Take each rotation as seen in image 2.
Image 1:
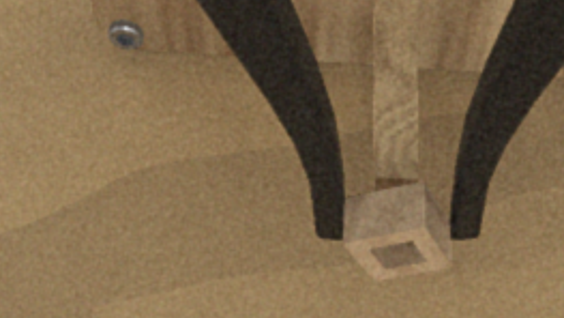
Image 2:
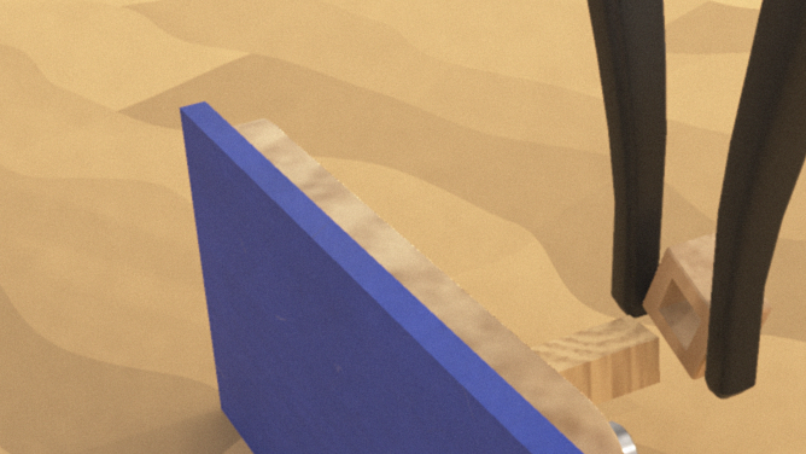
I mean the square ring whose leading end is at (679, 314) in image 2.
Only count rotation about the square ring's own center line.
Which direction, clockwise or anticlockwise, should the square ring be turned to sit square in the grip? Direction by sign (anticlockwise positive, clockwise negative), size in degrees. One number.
22
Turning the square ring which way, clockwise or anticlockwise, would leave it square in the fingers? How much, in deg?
Anticlockwise, 22 deg
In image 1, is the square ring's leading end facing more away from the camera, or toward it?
Away
